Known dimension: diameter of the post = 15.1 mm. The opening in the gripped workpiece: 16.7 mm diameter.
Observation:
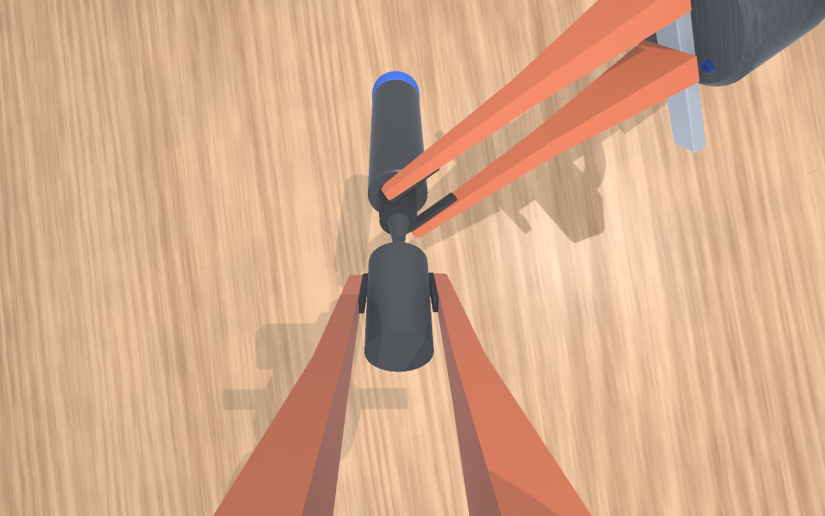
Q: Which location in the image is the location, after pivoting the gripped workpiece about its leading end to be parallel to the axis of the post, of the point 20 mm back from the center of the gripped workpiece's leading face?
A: [398, 310]
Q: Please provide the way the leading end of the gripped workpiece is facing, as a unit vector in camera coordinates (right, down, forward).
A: [-0.03, -0.70, 0.71]
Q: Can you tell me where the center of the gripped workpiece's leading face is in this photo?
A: [398, 262]
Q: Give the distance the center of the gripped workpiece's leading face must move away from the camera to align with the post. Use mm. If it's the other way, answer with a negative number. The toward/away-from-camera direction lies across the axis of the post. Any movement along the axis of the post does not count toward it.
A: 1.4
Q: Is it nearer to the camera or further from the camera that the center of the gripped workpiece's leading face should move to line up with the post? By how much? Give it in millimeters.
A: 1.4 mm further
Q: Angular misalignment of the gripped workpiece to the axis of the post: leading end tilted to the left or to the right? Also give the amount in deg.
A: 0 degrees
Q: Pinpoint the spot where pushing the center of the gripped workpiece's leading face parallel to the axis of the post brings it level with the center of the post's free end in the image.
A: [397, 237]
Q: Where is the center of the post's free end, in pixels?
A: [398, 240]
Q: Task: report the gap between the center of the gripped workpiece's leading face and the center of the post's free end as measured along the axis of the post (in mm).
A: 12.4
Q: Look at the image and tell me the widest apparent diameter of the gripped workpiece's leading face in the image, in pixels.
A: 59
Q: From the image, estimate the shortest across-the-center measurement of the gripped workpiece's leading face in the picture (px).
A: 41
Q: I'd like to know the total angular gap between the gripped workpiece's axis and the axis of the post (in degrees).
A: 1
